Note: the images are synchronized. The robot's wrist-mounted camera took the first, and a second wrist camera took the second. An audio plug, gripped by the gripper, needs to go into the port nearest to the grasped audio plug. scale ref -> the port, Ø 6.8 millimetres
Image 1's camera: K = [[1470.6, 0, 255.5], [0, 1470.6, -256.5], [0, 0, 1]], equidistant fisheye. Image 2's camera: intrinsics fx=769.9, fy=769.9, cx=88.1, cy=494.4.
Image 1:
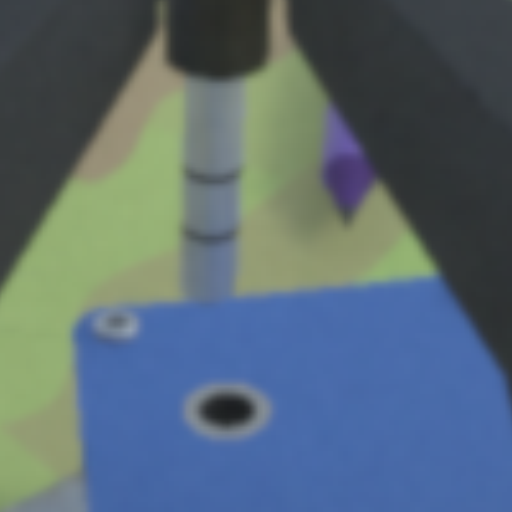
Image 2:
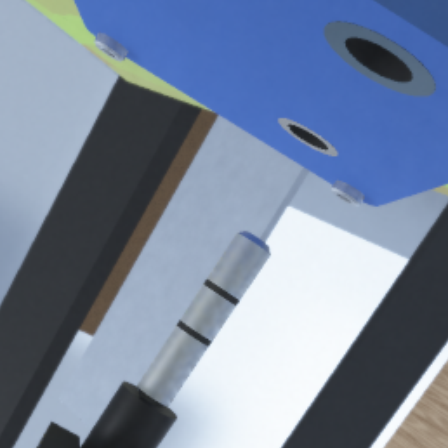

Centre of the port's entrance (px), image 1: [227, 410]
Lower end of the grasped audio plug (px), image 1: [207, 293]
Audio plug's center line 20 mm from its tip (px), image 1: [213, 140]
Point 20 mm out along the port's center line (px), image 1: [225, 272]
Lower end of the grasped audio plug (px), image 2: [257, 238]
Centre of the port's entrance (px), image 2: [308, 137]
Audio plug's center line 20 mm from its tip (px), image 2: [184, 348]
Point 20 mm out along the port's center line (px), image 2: [231, 262]
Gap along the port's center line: 15.0 mm
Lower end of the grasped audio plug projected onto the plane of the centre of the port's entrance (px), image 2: [314, 146]
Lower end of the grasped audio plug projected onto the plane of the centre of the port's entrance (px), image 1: [209, 394]
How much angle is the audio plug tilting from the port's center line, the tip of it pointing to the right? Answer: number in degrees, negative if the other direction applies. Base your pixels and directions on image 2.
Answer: 2.3
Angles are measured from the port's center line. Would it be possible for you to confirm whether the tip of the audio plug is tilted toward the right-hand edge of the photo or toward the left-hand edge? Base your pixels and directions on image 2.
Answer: It is tilted toward the right-hand edge.
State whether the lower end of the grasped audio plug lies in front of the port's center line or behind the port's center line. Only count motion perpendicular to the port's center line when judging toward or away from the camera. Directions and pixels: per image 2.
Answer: Behind
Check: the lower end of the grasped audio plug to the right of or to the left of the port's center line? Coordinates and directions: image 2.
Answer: Right
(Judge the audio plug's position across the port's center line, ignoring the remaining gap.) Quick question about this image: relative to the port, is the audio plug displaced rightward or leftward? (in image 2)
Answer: It's displaced rightward.
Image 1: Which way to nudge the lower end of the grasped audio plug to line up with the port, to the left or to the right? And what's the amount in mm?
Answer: 2.1 mm right
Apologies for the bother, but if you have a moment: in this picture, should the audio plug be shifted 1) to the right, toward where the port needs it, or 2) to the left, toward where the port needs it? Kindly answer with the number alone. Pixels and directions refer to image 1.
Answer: 1
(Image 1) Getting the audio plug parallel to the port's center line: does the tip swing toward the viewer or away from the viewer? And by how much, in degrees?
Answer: 0.2 deg away
